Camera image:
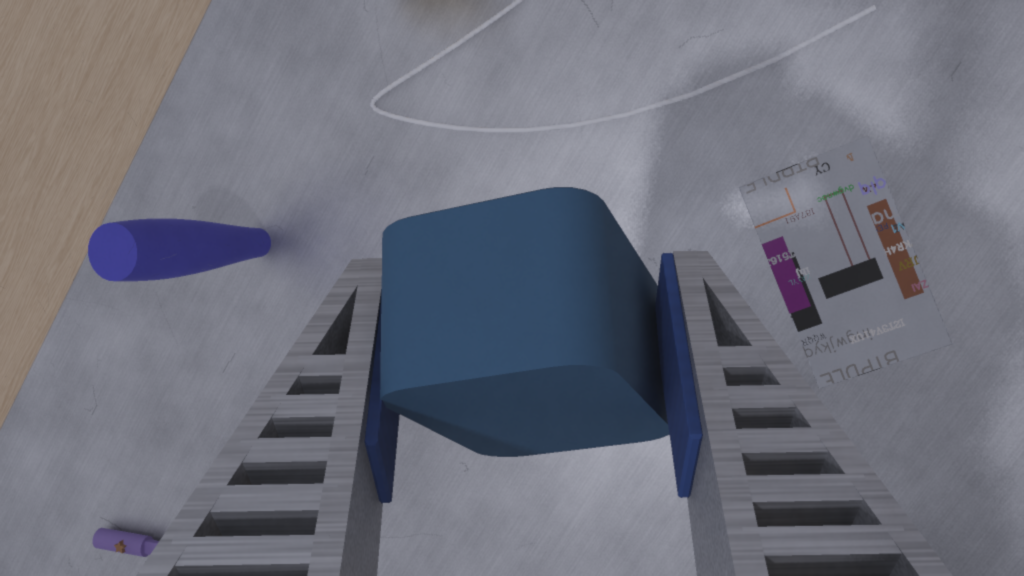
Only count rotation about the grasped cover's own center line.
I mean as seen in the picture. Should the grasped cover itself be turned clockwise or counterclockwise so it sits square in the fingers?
clockwise

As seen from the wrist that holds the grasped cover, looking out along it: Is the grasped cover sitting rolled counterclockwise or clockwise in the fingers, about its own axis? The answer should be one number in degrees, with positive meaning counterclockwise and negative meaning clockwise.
+19

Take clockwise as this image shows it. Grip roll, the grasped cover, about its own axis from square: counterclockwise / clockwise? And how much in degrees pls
19° counterclockwise

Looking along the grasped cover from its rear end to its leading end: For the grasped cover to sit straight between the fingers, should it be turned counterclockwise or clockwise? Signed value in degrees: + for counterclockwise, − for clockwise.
-19
